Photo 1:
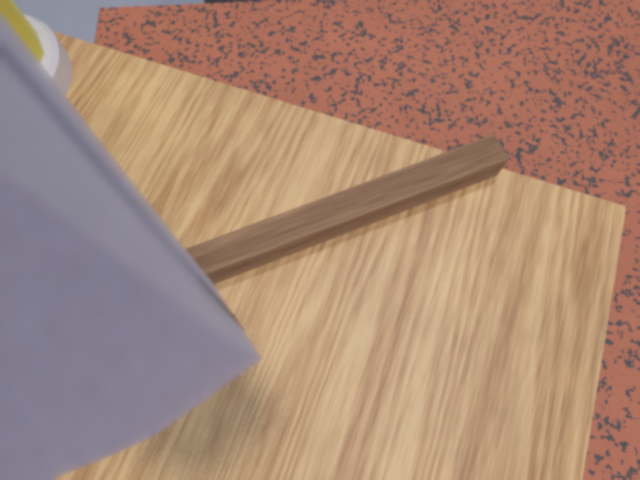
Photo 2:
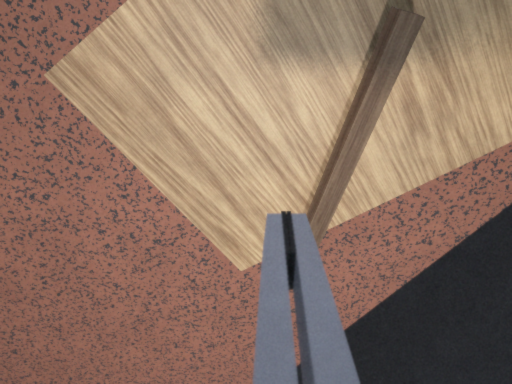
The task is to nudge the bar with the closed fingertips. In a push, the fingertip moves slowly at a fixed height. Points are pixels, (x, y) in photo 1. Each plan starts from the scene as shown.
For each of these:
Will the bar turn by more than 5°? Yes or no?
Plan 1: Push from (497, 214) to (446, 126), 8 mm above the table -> Yes
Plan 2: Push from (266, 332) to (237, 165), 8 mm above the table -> Yes
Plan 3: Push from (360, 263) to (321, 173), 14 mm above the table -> Yes
